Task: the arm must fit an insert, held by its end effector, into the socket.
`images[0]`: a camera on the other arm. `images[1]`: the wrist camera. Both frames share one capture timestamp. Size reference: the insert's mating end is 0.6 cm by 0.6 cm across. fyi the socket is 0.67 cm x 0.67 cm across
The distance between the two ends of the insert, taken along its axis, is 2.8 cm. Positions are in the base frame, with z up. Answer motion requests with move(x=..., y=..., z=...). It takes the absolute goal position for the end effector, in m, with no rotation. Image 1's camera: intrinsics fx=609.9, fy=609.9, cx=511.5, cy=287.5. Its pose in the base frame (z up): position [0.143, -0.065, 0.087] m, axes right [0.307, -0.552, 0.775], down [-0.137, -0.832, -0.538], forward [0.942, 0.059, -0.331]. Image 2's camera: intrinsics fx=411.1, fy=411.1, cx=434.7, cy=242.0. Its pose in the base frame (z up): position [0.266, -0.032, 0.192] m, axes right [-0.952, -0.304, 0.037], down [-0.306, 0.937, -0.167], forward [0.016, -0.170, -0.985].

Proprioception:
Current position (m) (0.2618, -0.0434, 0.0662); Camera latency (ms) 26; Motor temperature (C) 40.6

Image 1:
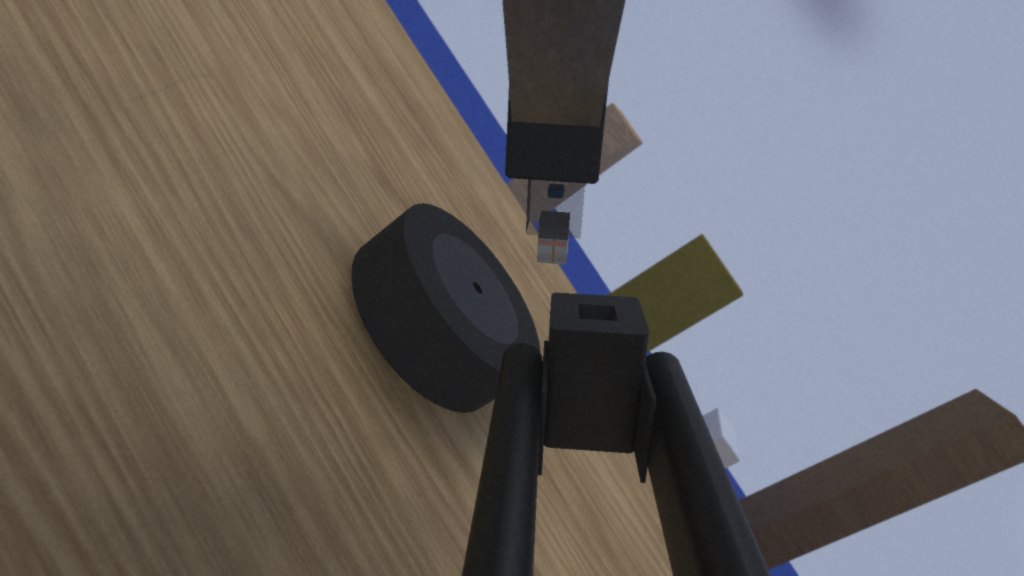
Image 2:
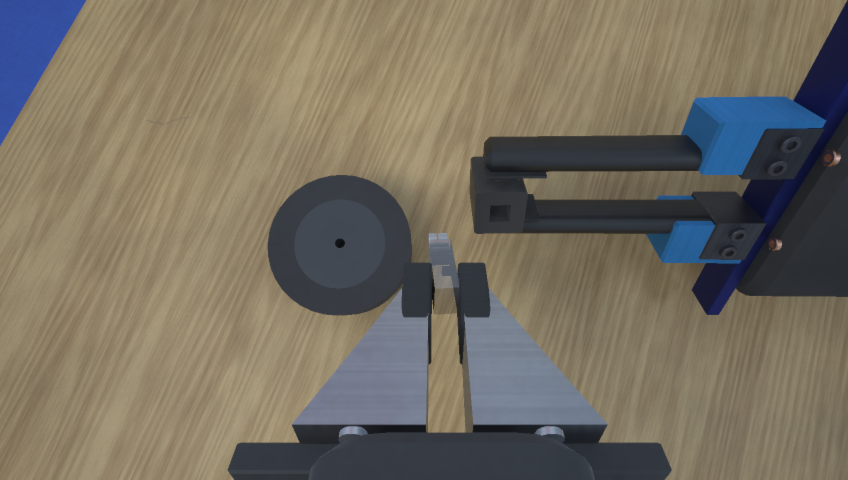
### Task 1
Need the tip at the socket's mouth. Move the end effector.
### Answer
move(x=0.2447, y=-0.0572, z=0.0720)

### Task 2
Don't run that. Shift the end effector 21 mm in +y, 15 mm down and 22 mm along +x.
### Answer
move(x=0.2838, y=-0.0224, z=0.0512)
